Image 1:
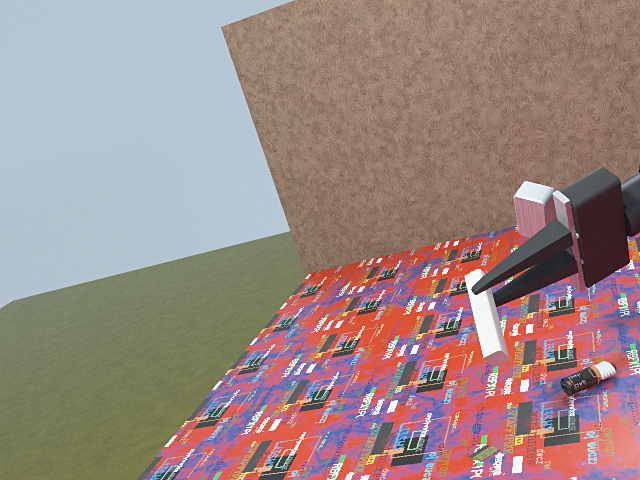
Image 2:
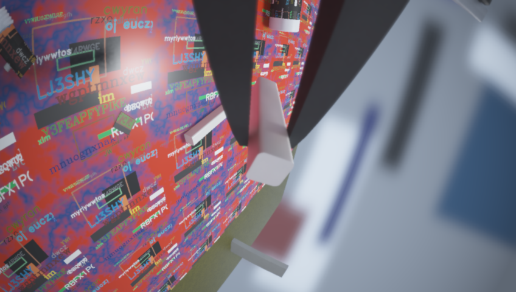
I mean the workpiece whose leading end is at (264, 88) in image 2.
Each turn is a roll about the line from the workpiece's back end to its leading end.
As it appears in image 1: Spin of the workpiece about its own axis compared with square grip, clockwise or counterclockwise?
Counterclockwise

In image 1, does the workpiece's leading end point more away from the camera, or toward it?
Toward

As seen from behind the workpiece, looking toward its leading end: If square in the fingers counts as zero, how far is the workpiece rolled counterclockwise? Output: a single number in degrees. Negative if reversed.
-20

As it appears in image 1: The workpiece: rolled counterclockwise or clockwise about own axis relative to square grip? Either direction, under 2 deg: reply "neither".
Counterclockwise

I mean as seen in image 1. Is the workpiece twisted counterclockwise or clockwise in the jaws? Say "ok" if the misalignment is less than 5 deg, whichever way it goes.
Counterclockwise
